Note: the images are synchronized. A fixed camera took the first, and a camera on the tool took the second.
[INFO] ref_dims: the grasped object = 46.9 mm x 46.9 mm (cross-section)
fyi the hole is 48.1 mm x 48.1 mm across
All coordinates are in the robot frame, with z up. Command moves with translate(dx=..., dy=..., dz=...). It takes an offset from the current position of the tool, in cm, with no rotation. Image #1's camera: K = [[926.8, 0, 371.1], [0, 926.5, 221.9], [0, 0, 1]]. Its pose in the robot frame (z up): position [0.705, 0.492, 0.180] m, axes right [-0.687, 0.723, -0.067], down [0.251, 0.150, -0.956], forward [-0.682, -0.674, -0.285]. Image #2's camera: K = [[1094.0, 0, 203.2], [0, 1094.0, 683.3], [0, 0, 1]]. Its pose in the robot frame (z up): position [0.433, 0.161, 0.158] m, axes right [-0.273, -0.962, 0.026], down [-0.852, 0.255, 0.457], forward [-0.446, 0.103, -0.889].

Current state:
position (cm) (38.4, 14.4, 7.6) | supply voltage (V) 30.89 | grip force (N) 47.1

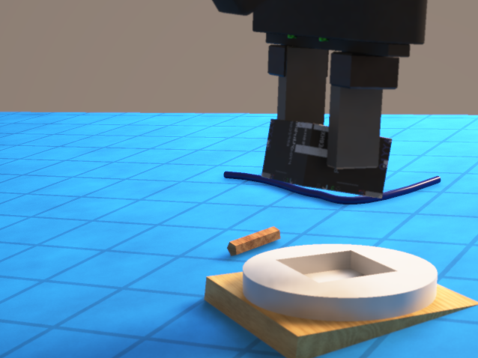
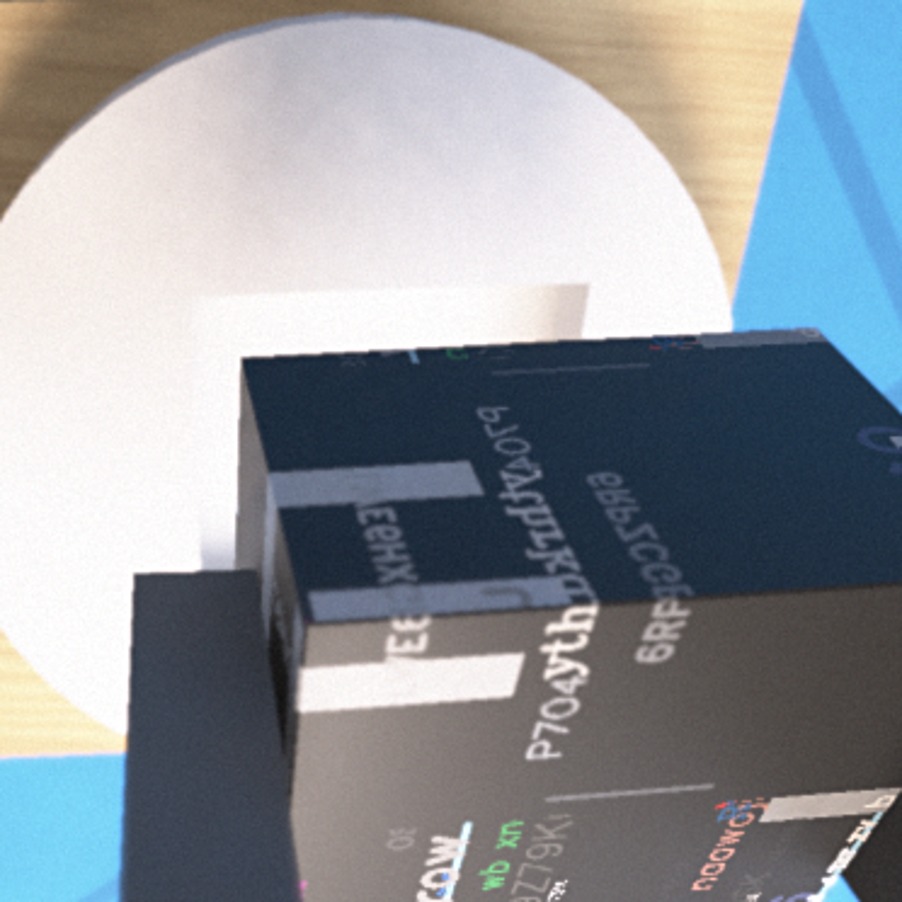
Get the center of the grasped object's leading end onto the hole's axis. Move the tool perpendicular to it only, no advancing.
translate(dx=-0.8, dy=0.4, dz=-0.1)
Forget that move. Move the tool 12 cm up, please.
translate(dx=0.0, dy=0.0, dz=12.0)
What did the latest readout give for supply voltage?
30.89 V
